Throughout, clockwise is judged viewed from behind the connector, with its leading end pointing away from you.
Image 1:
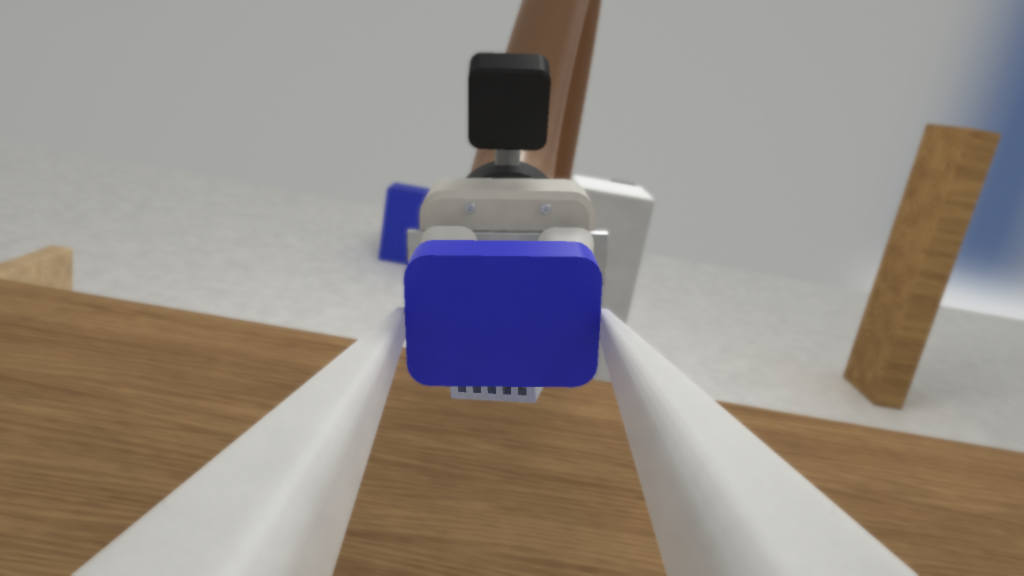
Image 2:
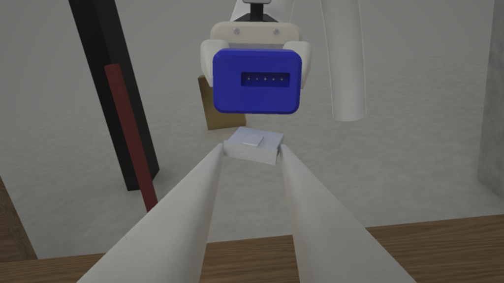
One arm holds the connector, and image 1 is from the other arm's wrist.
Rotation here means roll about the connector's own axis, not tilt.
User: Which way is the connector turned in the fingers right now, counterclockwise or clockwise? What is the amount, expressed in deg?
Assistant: 4° clockwise
